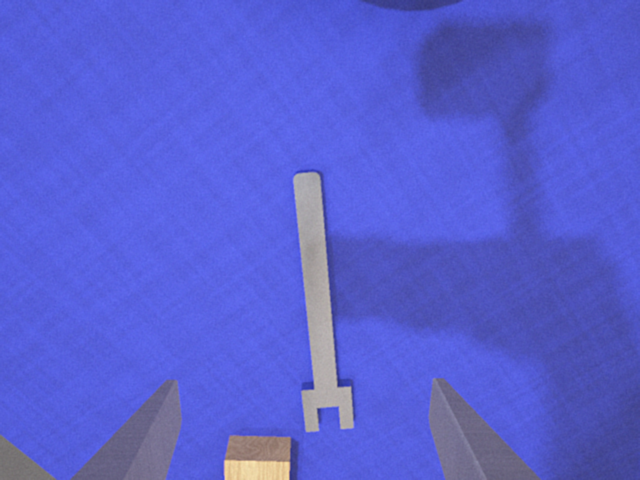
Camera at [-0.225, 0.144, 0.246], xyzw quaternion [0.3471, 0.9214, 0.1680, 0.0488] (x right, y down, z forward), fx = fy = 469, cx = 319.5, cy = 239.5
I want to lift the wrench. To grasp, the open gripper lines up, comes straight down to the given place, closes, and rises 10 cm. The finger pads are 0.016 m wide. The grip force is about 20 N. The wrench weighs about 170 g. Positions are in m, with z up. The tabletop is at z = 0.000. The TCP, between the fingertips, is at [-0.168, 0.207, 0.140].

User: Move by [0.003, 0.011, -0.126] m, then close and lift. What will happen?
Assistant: The fingers miss it, and close on air.
